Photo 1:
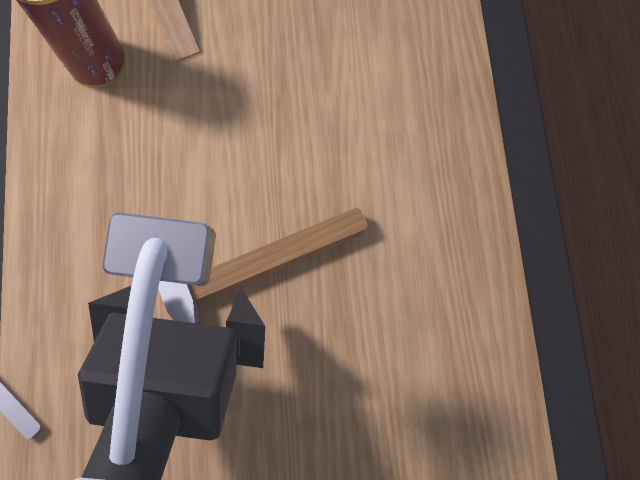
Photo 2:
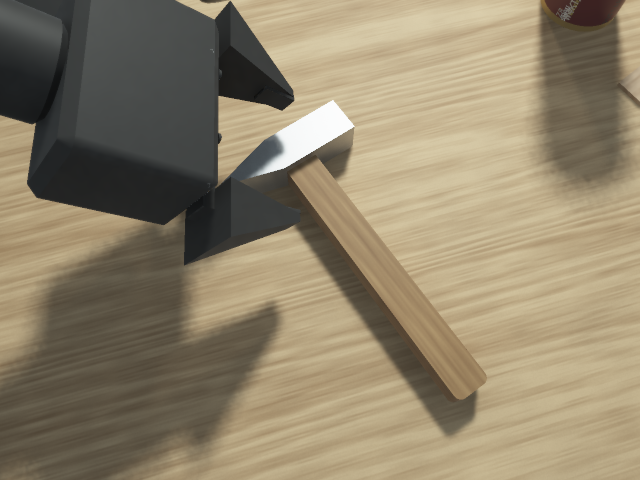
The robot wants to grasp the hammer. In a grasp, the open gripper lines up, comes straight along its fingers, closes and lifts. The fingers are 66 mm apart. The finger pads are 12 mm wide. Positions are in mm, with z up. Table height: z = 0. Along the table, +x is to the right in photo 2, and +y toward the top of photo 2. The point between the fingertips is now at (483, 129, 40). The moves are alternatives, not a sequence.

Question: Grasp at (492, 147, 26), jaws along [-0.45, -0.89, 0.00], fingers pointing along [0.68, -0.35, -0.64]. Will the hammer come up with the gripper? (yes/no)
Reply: no

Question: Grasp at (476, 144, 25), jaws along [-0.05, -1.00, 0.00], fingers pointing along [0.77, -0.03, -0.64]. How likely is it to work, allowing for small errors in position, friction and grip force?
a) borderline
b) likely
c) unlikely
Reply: c

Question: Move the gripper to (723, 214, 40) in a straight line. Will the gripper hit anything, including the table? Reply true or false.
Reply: true
